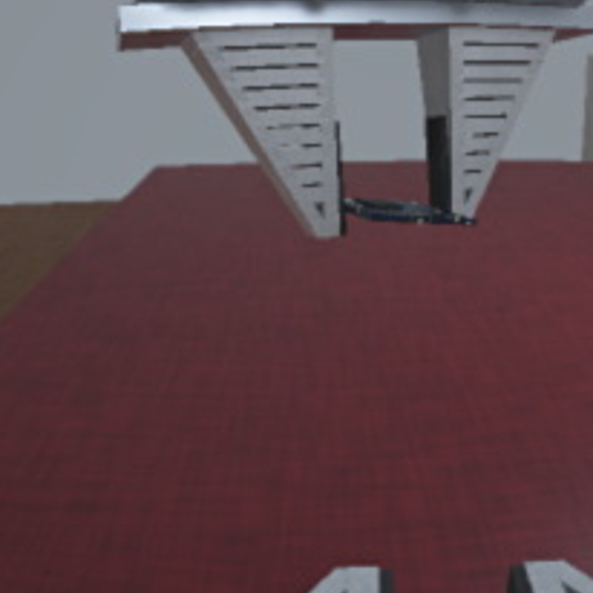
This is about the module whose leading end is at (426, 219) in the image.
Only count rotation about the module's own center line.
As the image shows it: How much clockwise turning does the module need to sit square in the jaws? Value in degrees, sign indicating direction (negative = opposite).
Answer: -8

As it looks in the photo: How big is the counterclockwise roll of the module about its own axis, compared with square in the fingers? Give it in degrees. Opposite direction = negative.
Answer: -8

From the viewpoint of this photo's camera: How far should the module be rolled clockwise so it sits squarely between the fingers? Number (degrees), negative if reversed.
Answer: -8

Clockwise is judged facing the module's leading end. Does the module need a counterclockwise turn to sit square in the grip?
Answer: Yes
